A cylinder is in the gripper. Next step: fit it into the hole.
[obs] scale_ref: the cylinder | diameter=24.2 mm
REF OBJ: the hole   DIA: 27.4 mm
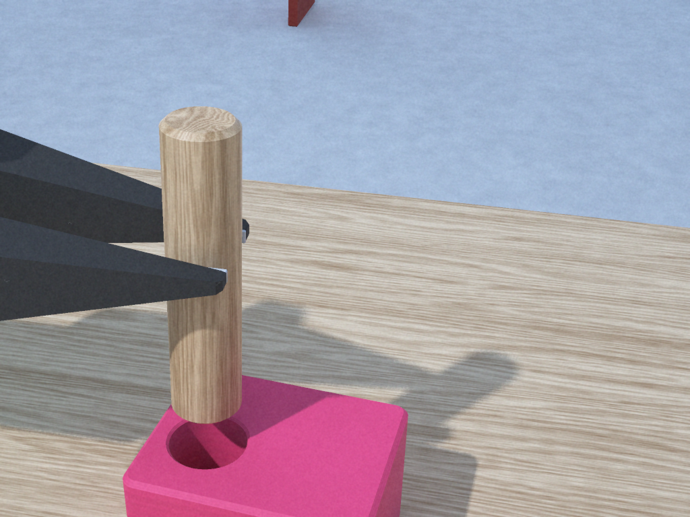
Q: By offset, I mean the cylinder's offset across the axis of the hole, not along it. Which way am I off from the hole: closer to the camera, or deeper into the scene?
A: Deeper into the scene.

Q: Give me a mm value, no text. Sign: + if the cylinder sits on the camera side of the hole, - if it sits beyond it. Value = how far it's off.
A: -4

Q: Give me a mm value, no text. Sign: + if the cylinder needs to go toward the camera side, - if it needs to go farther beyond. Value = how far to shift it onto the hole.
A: 4
